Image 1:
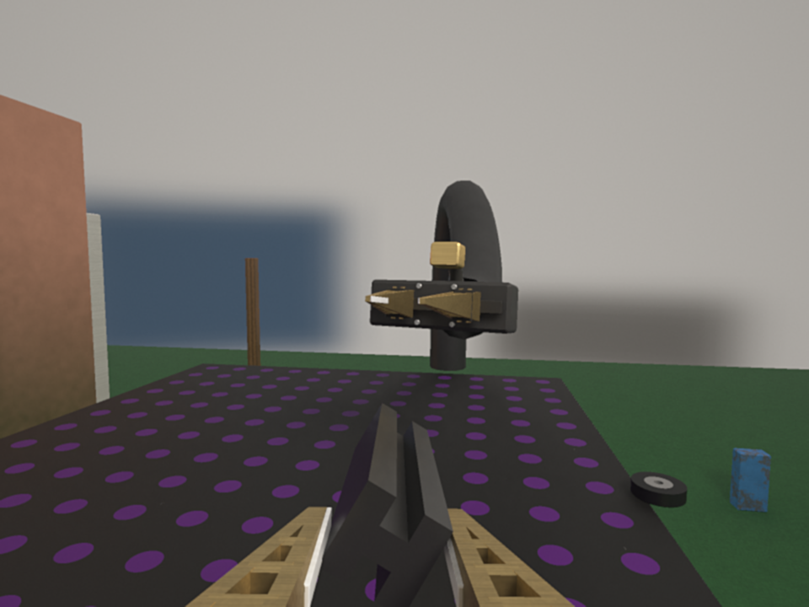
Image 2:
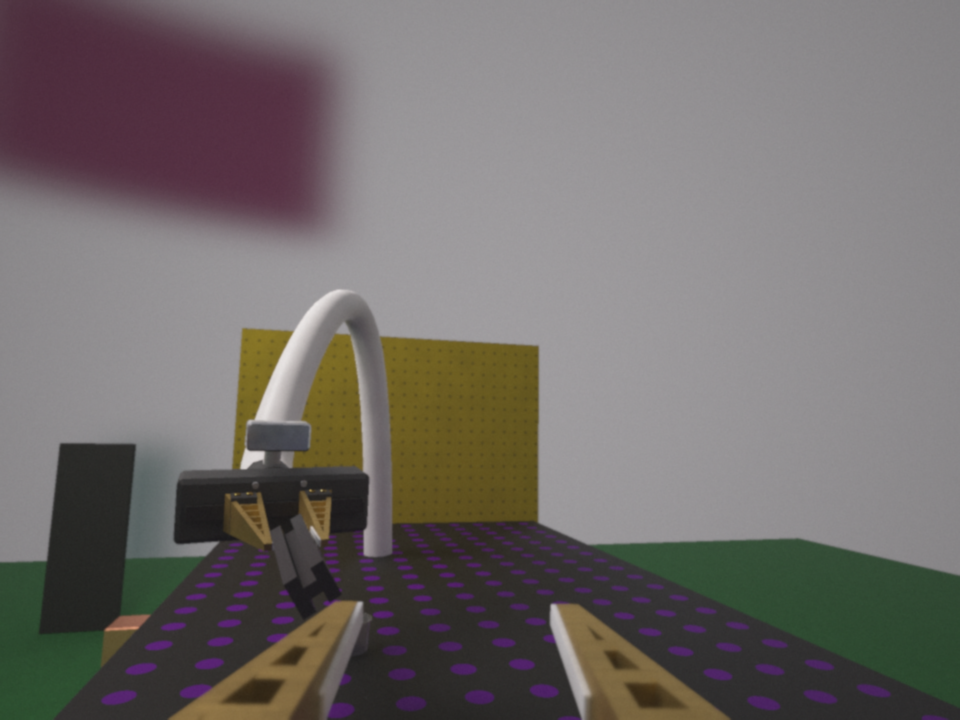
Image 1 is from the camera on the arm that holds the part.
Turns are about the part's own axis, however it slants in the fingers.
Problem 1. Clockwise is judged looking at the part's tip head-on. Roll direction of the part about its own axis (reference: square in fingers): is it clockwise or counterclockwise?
counterclockwise

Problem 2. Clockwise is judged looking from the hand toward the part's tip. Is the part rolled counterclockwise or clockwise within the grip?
clockwise

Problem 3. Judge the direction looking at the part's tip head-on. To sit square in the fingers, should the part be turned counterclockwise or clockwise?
clockwise
